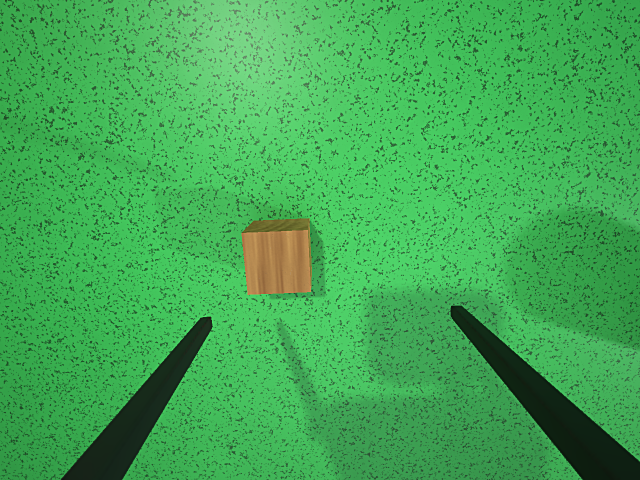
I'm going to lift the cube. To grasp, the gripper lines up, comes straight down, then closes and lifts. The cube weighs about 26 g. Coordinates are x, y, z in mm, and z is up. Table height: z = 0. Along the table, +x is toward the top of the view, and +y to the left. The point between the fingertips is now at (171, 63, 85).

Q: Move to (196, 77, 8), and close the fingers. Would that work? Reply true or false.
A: false

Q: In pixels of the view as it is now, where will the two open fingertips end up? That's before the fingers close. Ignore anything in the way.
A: (224, 223) and (383, 216)

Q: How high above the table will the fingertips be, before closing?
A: 8 mm

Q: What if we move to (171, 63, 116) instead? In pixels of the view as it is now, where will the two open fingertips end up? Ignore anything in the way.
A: (181, 370) and (489, 356)

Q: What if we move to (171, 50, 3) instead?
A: (271, 261) and (422, 254)

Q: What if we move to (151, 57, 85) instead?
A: (229, 366) and (459, 355)

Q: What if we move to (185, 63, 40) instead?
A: (235, 256) and (420, 248)
